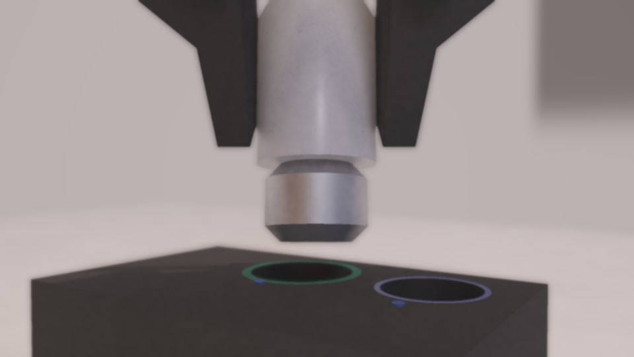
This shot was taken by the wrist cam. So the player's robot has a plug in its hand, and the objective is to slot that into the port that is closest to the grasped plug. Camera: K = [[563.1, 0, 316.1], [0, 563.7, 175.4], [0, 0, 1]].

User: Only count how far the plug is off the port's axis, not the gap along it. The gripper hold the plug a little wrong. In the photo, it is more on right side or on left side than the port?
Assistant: Right side
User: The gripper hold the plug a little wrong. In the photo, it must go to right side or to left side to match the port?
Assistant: Left side
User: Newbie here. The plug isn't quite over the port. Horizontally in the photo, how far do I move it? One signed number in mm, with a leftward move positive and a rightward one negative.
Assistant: +2.7 mm
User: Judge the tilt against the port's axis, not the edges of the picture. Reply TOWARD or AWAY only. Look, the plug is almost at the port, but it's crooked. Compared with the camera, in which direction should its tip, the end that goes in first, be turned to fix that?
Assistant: AWAY
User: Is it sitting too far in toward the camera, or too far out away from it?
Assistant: Too far in toward the camera
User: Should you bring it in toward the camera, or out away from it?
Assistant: Out away from it
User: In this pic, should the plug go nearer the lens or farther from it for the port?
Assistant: Farther
